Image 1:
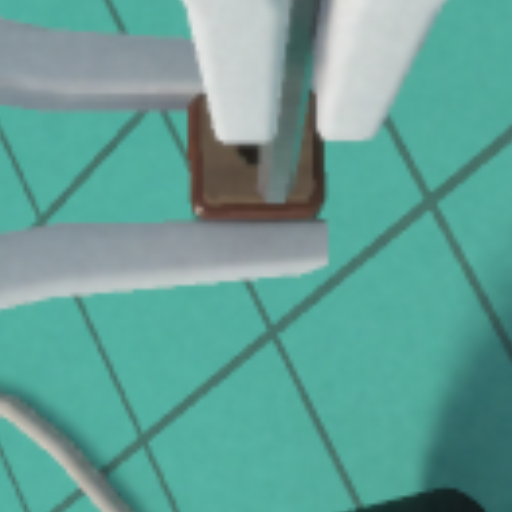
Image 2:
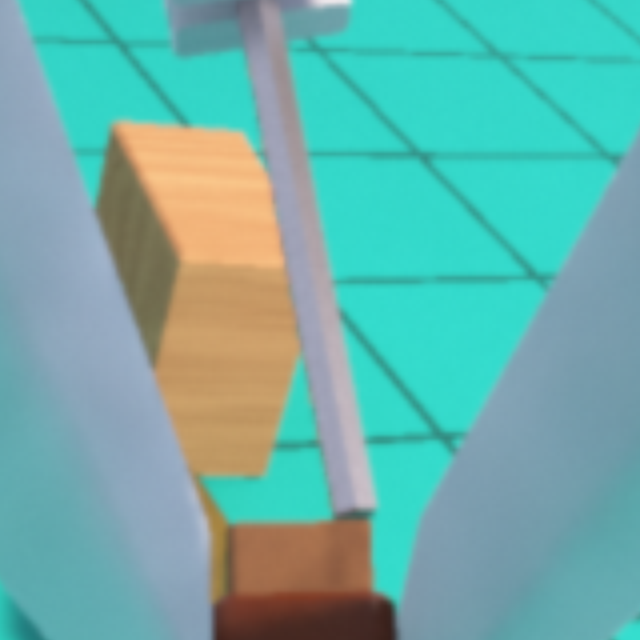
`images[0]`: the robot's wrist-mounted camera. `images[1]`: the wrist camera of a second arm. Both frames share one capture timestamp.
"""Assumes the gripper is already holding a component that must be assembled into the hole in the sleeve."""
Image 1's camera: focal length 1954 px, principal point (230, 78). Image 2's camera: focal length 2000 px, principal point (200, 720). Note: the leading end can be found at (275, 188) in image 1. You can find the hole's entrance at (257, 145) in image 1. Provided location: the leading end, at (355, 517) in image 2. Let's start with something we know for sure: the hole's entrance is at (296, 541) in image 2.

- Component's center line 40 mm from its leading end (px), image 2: (262, 34)
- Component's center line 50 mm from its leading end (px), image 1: (297, 11)
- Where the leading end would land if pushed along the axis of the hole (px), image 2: (356, 545)

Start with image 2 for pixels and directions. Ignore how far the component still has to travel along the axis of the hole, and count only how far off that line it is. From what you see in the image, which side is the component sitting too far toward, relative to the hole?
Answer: The right

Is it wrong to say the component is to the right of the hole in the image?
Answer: No
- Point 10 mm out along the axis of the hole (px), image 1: (258, 130)
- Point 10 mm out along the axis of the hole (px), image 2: (291, 412)
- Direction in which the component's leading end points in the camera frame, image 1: [-0.01, 0.31, 0.95]
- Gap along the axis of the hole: 2.2 mm

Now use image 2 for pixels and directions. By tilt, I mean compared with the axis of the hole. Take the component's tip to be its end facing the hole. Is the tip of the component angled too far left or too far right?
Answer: Too far right

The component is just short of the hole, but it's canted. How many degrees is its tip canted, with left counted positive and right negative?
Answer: -8°
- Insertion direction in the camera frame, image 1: [0.00, 0.17, 0.99]
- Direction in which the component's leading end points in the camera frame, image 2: [0.17, 0.97, -0.19]
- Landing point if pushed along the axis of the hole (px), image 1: (274, 191)

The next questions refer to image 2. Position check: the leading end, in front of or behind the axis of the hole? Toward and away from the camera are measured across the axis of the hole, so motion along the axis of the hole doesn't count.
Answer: Behind

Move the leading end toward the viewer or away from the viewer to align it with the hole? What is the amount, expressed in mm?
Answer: Toward, 1.9 mm
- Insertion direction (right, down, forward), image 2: [0.02, 0.98, -0.18]

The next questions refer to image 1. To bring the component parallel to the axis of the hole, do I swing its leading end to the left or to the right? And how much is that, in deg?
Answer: Right, 1 deg

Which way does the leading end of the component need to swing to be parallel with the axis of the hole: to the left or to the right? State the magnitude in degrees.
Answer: Right, 1 deg
